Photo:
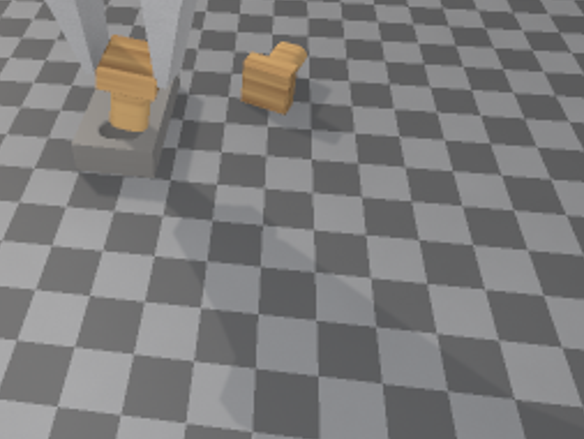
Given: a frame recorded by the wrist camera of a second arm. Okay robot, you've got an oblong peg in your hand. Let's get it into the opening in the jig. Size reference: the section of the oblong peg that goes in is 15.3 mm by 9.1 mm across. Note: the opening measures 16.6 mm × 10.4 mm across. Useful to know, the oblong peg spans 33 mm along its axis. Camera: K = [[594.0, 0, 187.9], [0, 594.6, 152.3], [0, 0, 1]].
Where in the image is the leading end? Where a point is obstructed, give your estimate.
(129, 122)
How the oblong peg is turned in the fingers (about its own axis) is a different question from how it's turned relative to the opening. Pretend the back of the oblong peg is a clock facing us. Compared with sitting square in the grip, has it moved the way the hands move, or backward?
It has moved backward, 13.4°.
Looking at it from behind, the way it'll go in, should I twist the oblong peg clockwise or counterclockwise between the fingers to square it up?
clockwise
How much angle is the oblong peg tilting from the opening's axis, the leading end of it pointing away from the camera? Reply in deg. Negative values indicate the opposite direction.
3.9
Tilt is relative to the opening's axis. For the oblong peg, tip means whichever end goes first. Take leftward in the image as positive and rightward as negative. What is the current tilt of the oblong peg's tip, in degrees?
6.9°
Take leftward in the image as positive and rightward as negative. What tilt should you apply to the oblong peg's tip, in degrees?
-6.9°
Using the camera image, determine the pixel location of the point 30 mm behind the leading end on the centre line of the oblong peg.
(133, 61)
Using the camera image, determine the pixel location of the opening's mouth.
(120, 129)
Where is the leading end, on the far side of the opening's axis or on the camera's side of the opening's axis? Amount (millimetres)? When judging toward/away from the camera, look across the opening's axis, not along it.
Far side, 1 mm
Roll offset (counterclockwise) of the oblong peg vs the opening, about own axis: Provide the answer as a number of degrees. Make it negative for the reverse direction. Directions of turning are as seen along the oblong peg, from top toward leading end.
-1.2
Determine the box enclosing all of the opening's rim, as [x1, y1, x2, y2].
[99, 120, 141, 138]
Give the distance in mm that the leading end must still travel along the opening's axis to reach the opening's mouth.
2 mm
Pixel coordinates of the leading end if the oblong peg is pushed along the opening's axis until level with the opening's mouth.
(129, 126)
